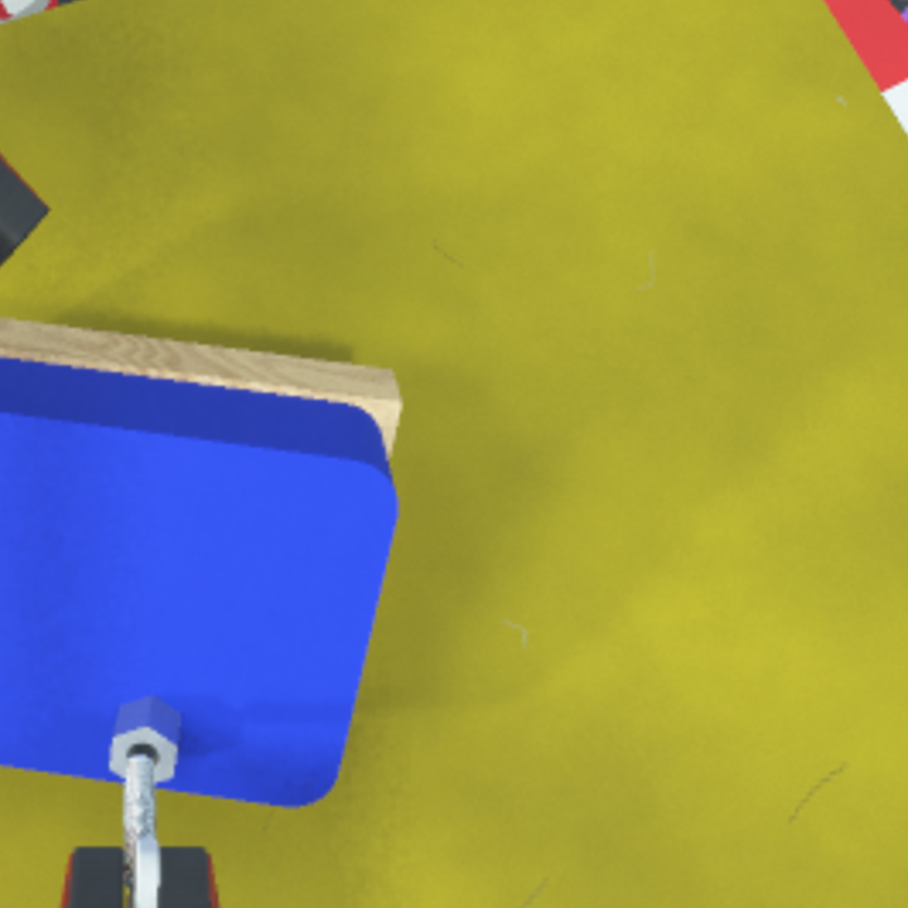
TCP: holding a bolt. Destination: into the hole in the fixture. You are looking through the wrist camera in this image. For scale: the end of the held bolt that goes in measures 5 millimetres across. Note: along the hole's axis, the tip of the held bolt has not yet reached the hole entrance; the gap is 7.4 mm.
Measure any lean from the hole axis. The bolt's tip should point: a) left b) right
b
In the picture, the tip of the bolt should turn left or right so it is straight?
right
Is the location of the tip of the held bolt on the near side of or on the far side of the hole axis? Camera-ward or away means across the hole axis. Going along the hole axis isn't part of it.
near side
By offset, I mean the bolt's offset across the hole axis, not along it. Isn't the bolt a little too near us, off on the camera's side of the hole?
Yes
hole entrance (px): (143, 757)
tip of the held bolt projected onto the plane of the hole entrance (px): (144, 743)
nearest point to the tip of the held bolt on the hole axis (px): (138, 780)
